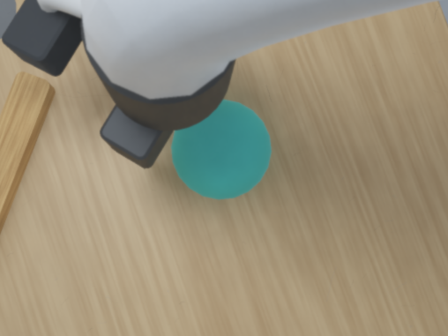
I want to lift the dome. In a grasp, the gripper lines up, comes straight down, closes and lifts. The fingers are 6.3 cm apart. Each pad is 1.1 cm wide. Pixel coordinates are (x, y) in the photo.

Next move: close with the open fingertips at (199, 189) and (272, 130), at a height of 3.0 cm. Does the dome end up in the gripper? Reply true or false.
false
